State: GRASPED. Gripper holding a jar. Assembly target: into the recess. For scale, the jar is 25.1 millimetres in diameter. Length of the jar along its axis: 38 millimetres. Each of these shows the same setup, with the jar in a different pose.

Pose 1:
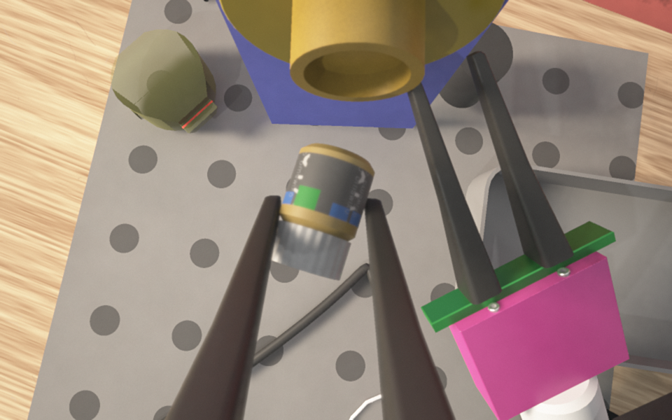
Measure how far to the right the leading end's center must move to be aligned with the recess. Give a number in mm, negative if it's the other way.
5.0
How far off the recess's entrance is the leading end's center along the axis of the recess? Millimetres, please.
26.8 mm

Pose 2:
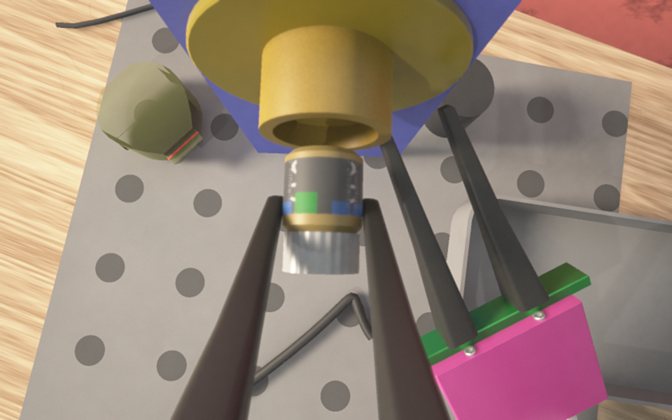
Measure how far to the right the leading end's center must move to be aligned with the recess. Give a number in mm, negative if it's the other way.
0.1
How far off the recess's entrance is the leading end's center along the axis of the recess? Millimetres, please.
7.3 mm
